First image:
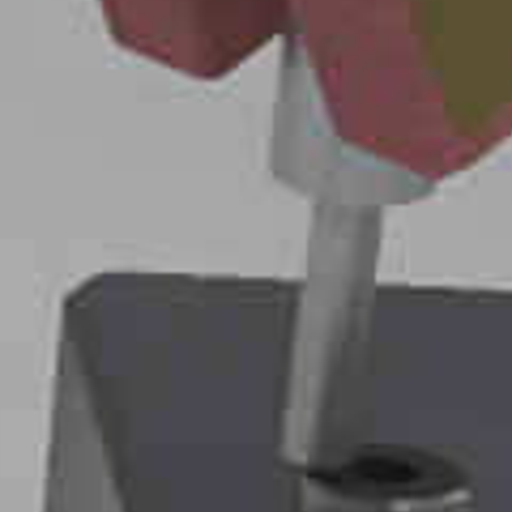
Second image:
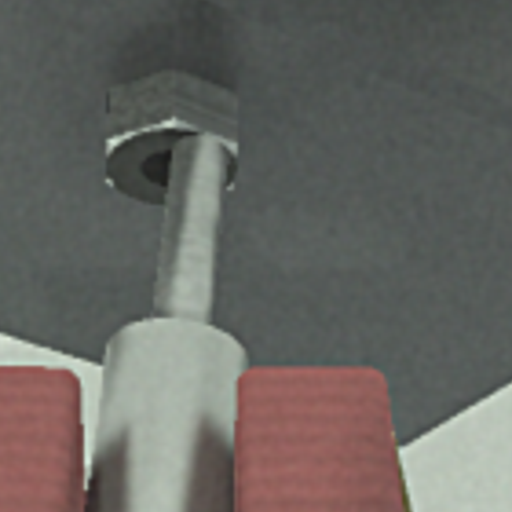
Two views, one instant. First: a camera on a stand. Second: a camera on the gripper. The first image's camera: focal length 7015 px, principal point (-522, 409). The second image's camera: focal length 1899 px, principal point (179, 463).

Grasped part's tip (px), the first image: (316, 462)
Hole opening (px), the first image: (381, 471)
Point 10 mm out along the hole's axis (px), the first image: (399, 305)
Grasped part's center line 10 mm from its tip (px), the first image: (336, 302)
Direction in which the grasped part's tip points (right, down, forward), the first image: [-0.06, 0.90, 0.43]
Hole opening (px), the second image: (171, 168)
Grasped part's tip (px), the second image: (201, 146)
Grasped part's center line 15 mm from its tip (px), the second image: (181, 321)
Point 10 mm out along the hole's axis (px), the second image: (169, 285)
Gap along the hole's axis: 0.3 mm
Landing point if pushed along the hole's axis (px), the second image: (201, 143)
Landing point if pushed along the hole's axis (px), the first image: (315, 467)
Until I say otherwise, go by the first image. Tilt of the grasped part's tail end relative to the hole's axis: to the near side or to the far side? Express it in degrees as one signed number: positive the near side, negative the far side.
5.7
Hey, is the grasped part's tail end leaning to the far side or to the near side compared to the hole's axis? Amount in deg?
5.7° to the near side
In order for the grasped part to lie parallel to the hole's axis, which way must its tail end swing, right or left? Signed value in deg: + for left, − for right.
1.1
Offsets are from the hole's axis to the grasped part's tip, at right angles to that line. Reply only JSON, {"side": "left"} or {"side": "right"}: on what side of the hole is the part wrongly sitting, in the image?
{"side": "left"}
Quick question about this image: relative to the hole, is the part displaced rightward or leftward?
It's displaced leftward.
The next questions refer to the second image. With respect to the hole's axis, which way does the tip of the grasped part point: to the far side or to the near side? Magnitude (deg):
3.0° to the far side
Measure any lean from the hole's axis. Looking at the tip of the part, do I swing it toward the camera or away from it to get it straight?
Toward
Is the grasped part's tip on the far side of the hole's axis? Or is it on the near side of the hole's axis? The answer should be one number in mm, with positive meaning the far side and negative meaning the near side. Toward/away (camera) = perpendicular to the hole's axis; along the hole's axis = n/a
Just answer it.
-3.1
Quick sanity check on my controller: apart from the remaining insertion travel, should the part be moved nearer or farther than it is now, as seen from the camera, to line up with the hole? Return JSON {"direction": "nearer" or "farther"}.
{"direction": "farther"}
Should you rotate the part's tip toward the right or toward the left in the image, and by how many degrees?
Toward the left, 4.9°
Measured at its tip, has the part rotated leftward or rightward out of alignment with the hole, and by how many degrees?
Rightward, 4.9°
